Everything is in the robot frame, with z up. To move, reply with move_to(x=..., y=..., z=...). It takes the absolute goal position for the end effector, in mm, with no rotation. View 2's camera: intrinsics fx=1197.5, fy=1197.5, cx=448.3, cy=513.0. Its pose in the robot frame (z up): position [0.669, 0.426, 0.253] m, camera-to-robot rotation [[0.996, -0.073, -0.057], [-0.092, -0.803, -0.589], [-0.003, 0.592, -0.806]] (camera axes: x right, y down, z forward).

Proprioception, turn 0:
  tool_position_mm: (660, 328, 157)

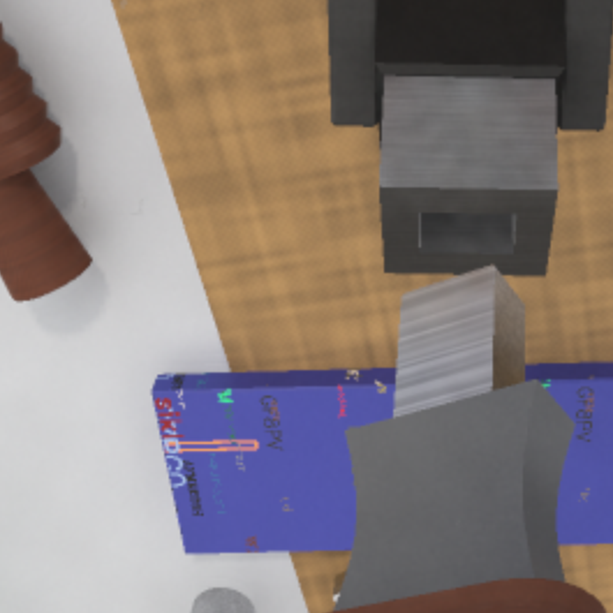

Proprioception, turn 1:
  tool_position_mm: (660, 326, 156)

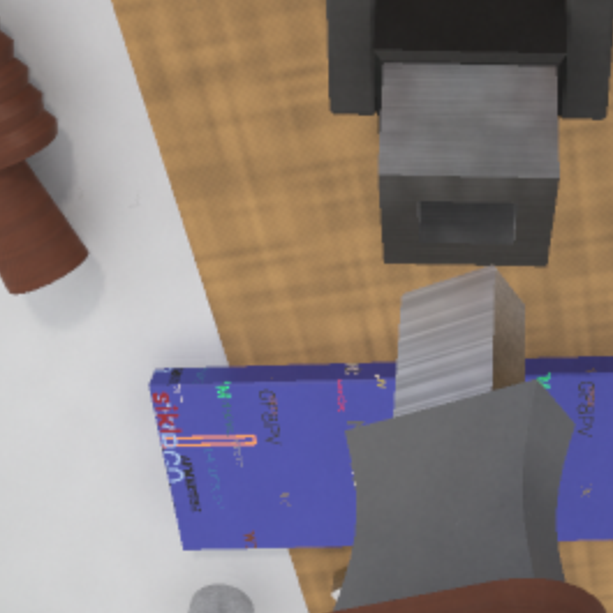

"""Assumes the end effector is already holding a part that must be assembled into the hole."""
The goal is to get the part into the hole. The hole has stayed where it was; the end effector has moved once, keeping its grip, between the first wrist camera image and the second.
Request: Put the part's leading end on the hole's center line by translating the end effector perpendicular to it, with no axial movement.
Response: move_to(x=659, y=313, z=149)
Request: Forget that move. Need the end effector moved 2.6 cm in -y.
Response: move_to(x=660, y=300, z=156)
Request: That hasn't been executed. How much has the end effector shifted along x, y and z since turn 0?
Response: (0, -2, -1)
